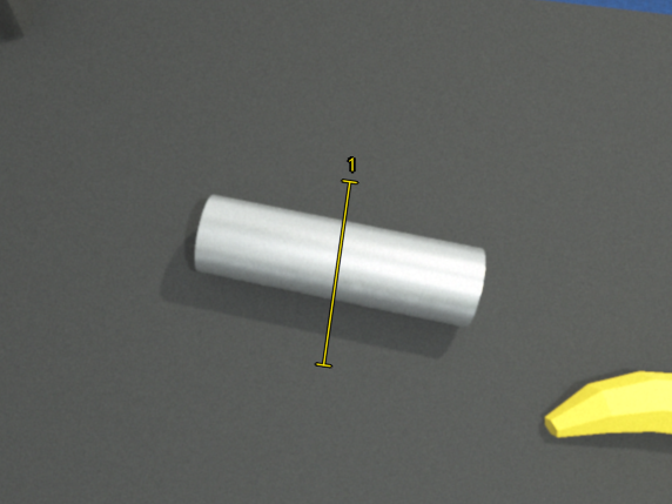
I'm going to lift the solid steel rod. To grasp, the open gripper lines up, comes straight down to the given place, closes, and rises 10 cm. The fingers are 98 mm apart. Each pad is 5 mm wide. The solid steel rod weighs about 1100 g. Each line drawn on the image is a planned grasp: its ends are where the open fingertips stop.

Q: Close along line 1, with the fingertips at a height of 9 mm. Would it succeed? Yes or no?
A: Yes
